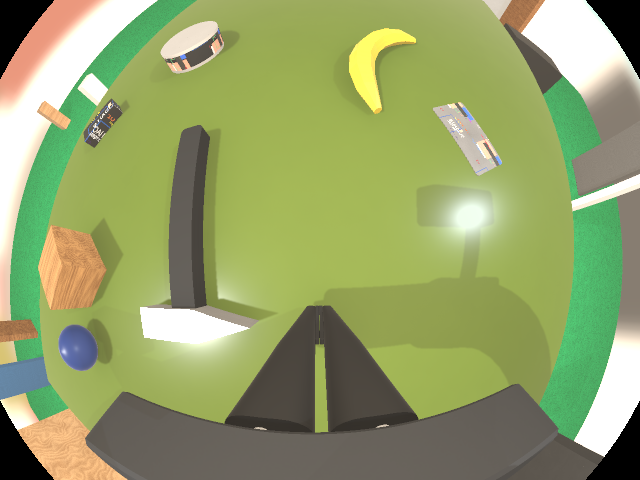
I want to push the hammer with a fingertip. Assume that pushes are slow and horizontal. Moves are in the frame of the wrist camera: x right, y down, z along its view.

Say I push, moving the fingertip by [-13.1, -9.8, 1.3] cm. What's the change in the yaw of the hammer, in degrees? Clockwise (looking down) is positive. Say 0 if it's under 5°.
-21
